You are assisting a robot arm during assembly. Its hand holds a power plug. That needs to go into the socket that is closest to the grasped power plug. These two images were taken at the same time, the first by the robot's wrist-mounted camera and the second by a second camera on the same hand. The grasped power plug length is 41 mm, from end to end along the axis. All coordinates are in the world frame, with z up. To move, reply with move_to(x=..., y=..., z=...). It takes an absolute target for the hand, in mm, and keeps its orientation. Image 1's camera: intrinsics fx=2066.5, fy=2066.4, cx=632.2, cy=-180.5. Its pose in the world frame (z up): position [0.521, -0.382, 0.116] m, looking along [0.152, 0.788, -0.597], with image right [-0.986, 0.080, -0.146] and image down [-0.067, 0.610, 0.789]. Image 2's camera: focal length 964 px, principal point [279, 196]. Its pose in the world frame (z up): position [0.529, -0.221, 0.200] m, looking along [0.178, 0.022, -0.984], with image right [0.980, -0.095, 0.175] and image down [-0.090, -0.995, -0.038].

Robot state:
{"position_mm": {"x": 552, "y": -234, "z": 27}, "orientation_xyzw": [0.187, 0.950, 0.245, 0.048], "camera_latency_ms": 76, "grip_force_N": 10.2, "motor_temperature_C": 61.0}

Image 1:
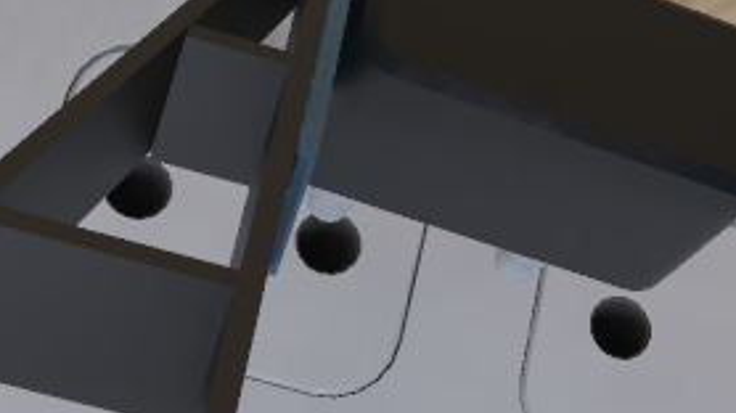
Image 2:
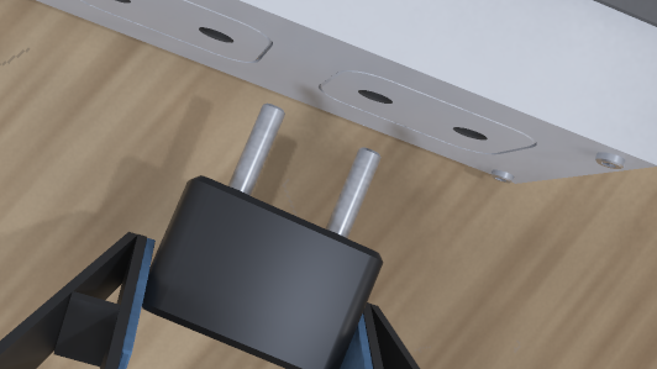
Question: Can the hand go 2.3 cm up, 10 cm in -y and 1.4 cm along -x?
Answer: move_to(x=538, y=-334, z=50)

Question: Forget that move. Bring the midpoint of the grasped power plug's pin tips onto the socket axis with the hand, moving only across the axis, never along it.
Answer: move_to(x=567, y=-241, z=27)
